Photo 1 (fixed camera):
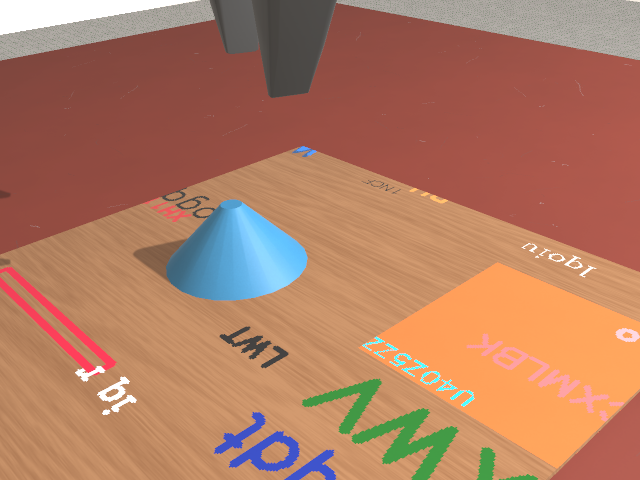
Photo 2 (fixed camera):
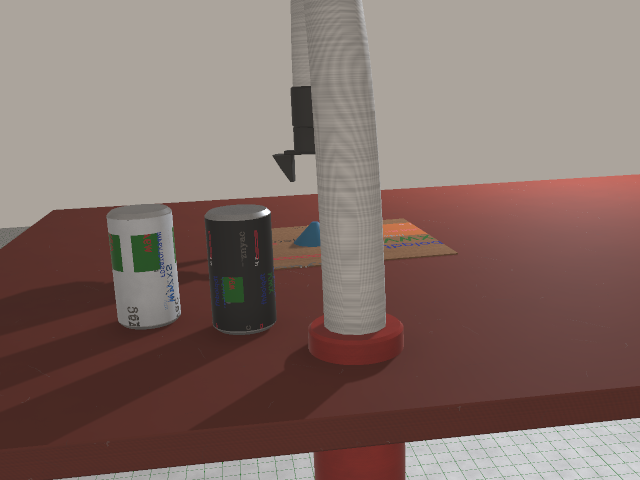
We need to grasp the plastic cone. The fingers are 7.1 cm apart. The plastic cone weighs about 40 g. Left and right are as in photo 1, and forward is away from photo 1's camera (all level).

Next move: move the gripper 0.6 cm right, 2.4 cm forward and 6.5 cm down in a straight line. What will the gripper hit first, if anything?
Nothing
